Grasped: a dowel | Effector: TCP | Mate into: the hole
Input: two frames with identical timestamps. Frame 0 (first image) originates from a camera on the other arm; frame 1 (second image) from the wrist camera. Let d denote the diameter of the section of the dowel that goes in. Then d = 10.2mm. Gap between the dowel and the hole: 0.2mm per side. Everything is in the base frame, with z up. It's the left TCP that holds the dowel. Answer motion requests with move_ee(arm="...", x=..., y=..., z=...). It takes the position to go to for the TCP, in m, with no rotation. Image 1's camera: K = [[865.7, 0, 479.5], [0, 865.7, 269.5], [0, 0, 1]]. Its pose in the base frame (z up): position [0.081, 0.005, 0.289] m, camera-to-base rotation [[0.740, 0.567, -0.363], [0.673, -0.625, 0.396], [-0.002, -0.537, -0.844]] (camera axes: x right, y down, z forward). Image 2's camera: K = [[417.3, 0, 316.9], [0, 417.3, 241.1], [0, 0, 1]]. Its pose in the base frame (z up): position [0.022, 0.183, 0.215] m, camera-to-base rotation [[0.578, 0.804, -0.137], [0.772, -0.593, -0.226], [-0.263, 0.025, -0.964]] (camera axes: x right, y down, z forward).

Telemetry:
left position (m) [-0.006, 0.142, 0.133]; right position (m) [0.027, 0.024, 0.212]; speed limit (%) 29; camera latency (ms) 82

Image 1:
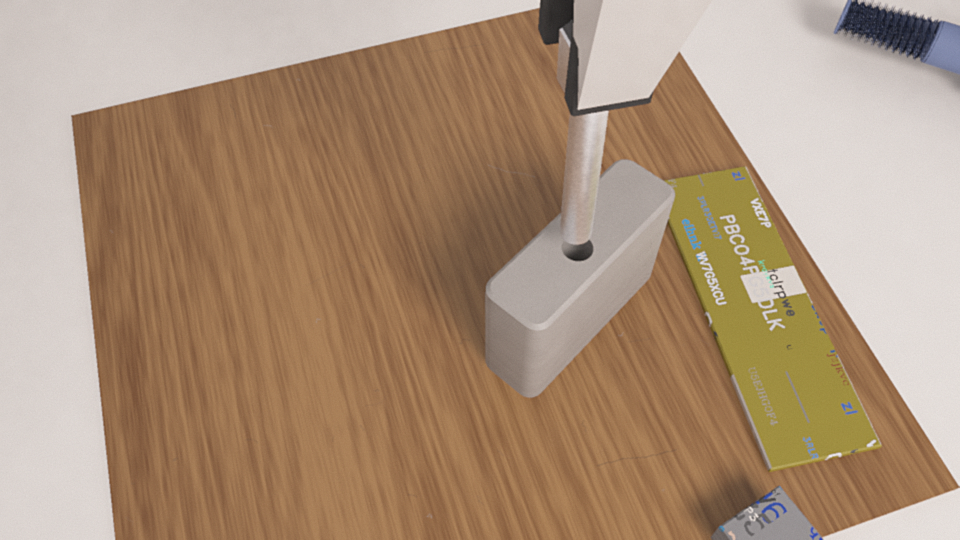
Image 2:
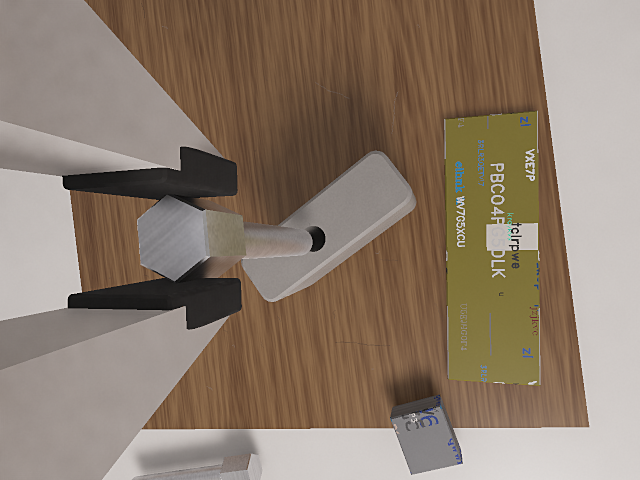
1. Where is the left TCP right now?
[-0.006, 0.142, 0.133]
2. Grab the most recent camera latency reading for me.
82 ms
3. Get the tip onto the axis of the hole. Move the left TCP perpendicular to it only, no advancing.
move_ee(arm="left", x=-0.006, y=0.144, z=0.133)
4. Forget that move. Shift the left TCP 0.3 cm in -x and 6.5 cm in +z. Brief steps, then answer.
Now at [-0.006, 0.142, 0.133]
Move by [-0.003, 0.000, 0.065]
x: -0.006 - 0.003 = -0.009
y: 0.142 + 0.000 = 0.142
z: 0.133 + 0.065 = 0.198
Final answer: move_ee(arm="left", x=-0.009, y=0.142, z=0.198)
